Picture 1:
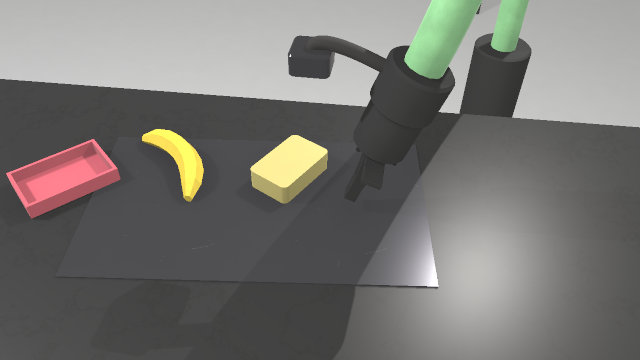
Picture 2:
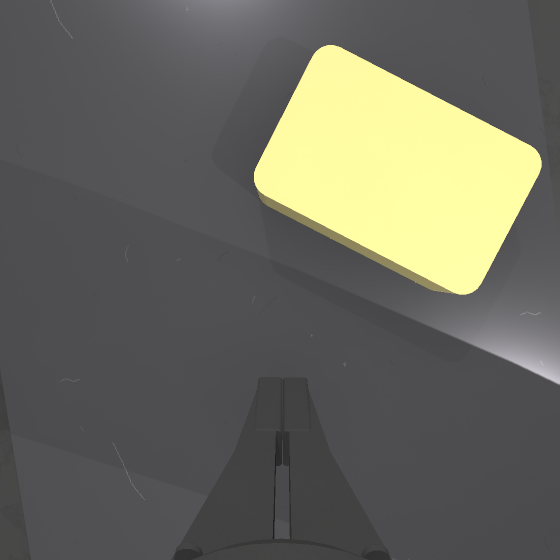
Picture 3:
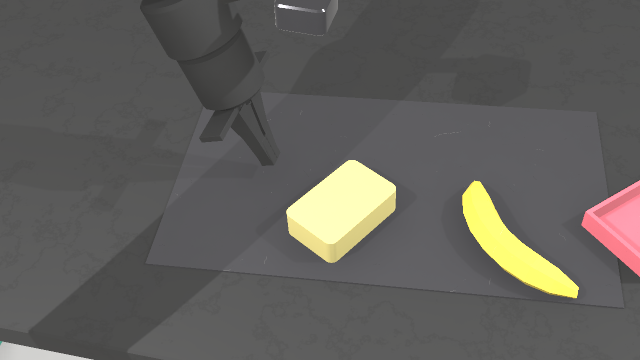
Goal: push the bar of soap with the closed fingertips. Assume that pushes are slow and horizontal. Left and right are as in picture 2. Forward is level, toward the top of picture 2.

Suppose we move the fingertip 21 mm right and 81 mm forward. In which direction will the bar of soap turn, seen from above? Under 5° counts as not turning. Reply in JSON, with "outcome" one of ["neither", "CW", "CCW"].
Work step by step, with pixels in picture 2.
The push goes from (282, 393) to (339, 173).
In picture 2, it goes mostly up.
The center of mass is at (388, 178). Projected to the push's height, it's at (391, 175).
The push's line passes left of the center of mass.
Pushing up, left of the center of mass, turns it clockwise.
Answer: {"outcome": "CW"}
